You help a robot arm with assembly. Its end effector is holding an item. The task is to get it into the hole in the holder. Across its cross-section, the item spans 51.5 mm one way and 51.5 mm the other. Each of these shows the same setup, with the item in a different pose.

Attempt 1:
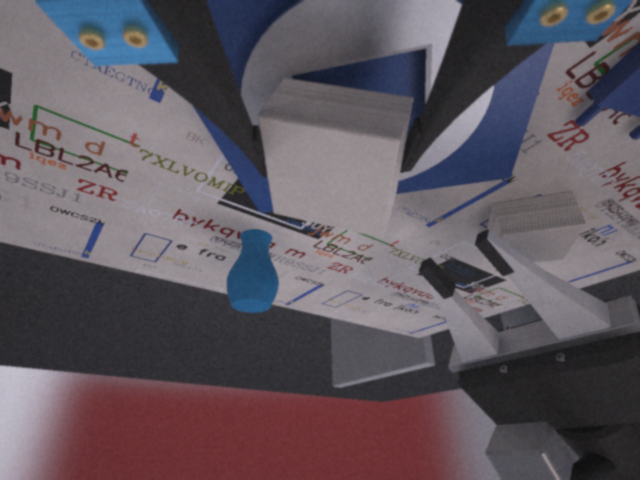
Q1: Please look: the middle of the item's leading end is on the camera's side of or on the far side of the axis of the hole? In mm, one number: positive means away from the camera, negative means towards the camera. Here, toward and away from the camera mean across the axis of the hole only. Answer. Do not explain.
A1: +1.4
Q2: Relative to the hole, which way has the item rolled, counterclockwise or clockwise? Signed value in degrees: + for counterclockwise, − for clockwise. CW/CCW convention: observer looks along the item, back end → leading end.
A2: -10
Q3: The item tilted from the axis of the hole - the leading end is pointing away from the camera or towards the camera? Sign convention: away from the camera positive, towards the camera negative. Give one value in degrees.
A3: +11
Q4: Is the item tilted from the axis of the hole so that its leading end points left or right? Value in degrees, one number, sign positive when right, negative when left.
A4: +18
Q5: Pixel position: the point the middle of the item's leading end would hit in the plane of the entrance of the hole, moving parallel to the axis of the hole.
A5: (343, 120)
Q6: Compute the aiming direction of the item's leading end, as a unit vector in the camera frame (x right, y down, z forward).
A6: [0.31, -0.74, 0.60]

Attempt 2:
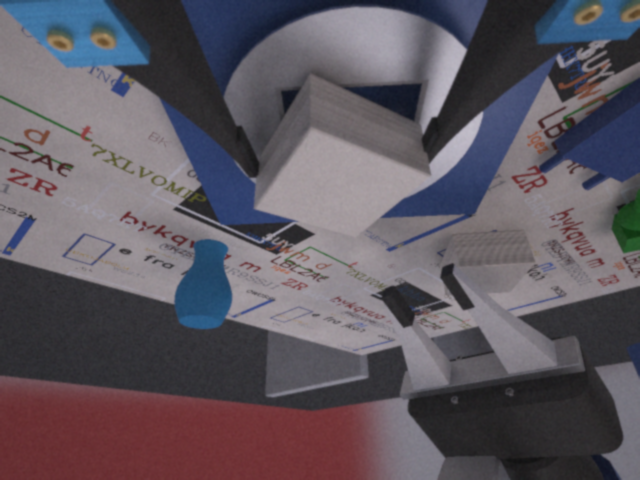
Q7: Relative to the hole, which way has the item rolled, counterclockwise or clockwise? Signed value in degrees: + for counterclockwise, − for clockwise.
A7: -31
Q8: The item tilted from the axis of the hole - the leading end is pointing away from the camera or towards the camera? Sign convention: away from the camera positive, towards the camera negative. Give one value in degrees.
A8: -1
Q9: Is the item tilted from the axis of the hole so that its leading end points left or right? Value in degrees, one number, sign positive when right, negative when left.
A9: 0
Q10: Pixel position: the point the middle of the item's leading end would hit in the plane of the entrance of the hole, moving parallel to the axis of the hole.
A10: (335, 141)
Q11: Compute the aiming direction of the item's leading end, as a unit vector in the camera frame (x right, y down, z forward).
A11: [-0.02, -0.86, 0.50]

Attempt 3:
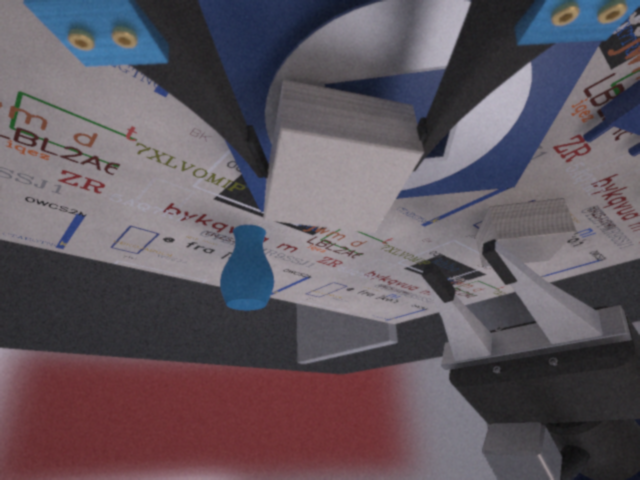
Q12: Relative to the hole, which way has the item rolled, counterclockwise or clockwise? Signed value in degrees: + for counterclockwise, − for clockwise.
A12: -20
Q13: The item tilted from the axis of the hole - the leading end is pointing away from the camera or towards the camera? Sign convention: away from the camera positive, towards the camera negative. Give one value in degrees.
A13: +8
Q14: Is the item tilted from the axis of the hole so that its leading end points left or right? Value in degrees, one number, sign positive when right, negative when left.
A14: 0
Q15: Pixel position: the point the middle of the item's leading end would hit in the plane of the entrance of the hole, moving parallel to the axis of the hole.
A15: (332, 134)
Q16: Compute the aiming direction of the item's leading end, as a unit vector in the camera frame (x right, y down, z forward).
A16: [-0.02, -0.83, 0.56]

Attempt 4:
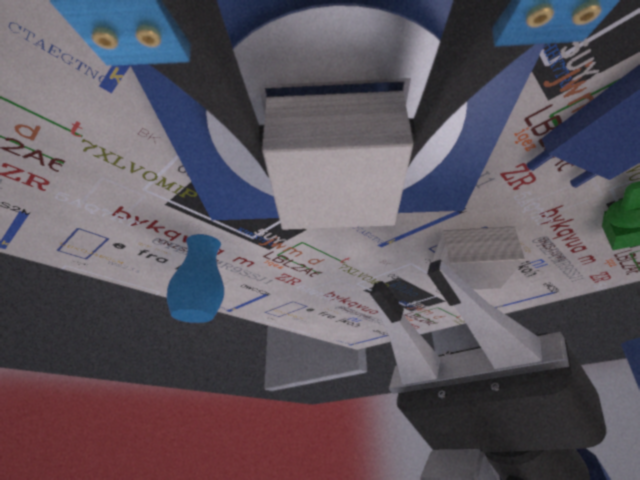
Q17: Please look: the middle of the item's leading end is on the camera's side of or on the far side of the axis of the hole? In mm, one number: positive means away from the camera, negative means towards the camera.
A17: 0.0
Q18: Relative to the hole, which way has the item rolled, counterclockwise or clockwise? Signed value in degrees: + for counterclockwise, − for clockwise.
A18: 0
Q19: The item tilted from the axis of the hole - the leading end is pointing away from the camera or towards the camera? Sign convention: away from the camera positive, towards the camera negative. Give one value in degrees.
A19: 0
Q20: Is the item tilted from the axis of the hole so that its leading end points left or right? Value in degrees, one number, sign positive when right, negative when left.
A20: 0
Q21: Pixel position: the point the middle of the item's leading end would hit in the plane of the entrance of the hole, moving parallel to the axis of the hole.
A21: (335, 137)
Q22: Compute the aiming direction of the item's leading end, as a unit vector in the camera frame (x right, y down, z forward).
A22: [-0.02, -0.86, 0.50]

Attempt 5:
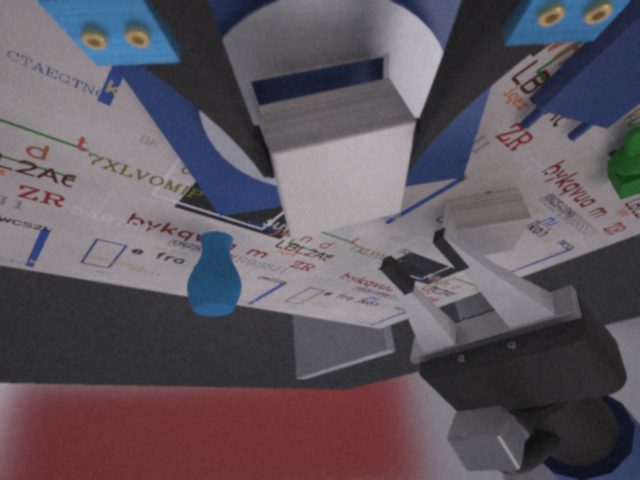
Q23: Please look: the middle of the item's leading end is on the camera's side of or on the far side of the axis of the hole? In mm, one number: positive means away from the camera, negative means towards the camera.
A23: +0.1
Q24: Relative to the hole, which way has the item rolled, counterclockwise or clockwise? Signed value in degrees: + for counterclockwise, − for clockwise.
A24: -5
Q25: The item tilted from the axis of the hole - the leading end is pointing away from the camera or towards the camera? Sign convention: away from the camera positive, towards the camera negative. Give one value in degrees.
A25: +5
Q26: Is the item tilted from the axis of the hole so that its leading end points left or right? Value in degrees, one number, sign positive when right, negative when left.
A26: -10
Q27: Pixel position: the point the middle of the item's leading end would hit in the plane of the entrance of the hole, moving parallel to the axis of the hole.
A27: (324, 120)
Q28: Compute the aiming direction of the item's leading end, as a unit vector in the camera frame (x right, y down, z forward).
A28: [-0.25, -0.79, 0.56]

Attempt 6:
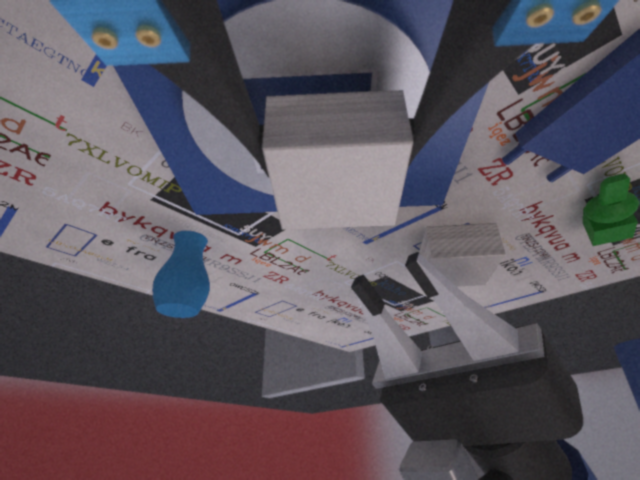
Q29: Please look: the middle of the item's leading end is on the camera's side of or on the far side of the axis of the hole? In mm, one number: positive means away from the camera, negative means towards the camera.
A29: -1.1
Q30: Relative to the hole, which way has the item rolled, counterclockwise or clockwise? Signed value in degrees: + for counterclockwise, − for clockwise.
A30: 0
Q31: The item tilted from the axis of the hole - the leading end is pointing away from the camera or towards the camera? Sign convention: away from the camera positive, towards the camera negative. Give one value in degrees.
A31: 0
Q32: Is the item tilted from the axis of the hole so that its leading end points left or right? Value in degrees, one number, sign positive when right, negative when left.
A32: 0
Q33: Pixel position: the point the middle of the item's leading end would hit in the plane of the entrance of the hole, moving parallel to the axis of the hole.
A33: (334, 126)
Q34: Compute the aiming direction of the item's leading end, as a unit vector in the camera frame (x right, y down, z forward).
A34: [-0.02, -0.86, 0.52]

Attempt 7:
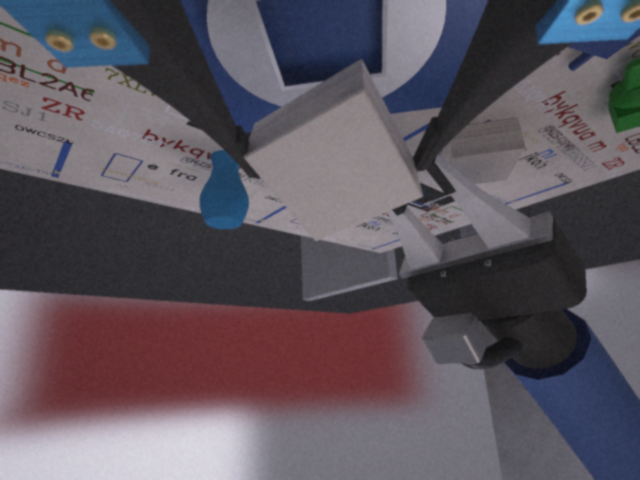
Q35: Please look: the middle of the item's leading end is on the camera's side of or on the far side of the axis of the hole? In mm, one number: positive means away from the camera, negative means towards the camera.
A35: +3.3
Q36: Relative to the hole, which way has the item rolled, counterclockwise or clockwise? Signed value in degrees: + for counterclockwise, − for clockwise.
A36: +23
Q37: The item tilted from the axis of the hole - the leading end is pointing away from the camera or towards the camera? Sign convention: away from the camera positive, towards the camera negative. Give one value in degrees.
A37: +28
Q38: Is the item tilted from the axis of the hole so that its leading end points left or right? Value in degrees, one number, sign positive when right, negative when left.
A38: +3
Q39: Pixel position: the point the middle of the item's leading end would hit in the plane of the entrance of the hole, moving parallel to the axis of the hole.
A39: (330, 47)
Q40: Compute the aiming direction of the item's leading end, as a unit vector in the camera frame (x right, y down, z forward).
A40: [0.04, -0.70, 0.71]

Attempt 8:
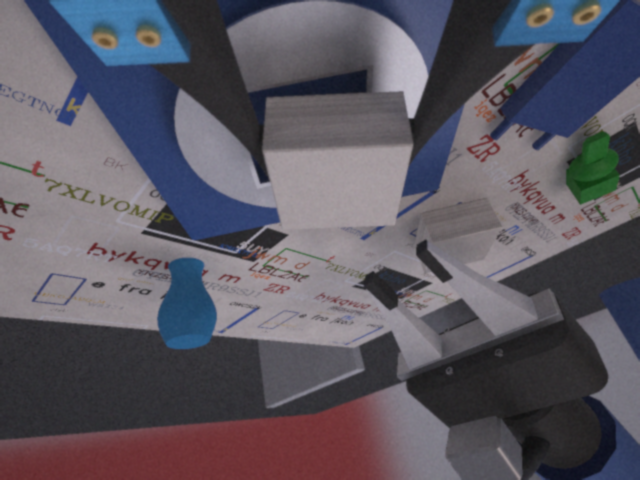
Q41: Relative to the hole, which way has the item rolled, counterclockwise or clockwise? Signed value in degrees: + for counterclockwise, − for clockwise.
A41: -2
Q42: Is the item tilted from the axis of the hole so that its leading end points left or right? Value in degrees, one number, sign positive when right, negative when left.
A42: +10
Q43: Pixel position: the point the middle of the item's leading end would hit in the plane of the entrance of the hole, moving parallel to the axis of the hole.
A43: (332, 131)
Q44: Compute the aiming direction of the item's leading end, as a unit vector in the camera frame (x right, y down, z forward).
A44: [-0.02, -0.86, 0.50]
